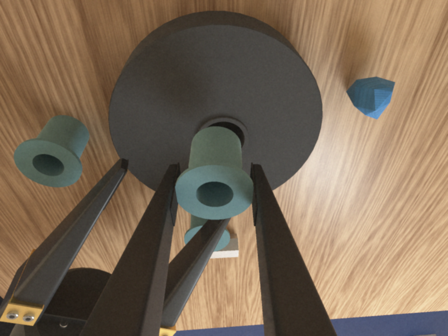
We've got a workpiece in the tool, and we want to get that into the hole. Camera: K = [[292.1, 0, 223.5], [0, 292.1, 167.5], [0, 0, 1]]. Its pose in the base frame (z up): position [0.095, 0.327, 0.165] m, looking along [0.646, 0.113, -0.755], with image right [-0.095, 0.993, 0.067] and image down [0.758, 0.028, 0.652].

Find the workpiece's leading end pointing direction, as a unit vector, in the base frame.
[-0.03, 0.06, -1.00]
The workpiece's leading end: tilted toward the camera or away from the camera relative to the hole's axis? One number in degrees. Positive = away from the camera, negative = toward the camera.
-1
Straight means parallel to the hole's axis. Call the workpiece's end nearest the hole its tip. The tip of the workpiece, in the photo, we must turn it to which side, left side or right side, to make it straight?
left
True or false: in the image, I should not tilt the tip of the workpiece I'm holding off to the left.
False
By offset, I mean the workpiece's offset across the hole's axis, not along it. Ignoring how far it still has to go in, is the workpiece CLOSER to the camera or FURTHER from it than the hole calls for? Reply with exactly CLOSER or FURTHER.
CLOSER
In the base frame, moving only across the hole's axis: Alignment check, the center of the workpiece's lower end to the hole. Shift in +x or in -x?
+x
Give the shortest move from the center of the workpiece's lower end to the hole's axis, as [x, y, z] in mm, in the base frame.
[8.9, 5.4, 0.0]
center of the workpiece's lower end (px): [216, 147]
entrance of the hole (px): [222, 140]
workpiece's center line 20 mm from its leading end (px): [215, 173]
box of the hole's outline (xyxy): [200, 121, 244, 157]
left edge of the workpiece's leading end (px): [191, 148]
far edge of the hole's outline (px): [224, 157]
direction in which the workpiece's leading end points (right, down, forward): [0.00, -0.67, 0.74]
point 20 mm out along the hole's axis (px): [225, 162]
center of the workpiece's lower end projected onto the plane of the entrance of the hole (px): [214, 127]
